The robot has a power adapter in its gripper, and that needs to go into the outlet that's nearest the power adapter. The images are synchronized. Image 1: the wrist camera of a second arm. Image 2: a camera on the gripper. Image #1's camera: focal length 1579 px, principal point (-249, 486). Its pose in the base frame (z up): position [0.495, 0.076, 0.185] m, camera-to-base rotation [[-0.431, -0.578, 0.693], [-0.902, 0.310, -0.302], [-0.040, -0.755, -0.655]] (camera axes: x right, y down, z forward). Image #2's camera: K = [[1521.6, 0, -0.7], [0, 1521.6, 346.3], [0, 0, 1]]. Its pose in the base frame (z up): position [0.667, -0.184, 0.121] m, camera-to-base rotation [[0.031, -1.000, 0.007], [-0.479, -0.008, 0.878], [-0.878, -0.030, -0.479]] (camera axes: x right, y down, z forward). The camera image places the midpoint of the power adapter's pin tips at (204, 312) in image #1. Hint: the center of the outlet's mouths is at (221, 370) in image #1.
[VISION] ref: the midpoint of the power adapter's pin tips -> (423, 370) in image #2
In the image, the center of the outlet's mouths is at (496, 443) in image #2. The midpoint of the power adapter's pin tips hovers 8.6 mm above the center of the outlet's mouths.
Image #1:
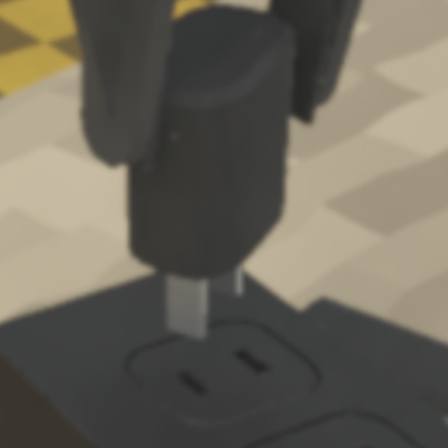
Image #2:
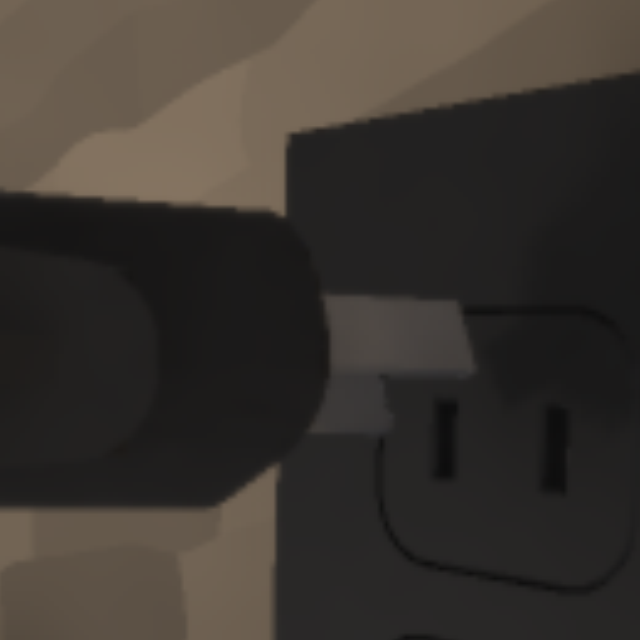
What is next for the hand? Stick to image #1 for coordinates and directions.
Tilt the power adapter's tail end 7 degrees to the right and 6 degrees further from the camera, pivoting on its tip. Turn it 25 degrees clockwise, as seen from its tail end. Move the power adapter 4.6 mm to the right and 4.3 mm nearer to the camera. Then push it straight in.
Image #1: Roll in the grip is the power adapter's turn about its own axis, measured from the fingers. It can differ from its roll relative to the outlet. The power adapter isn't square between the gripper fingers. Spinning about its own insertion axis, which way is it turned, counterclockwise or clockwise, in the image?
counterclockwise
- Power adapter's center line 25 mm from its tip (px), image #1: (206, 192)
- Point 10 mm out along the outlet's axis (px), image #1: (230, 323)
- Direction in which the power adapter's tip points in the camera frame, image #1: [0.19, 0.70, 0.69]
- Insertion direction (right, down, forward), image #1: [0.04, 0.75, 0.65]
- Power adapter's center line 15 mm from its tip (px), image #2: (269, 365)
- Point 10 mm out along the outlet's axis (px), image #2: (411, 443)
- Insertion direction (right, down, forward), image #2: [0.88, 0.03, 0.48]
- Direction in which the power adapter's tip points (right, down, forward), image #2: [0.94, 0.04, 0.33]
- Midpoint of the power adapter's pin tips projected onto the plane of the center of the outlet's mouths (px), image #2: (494, 372)
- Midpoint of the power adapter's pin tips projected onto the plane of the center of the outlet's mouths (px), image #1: (197, 352)
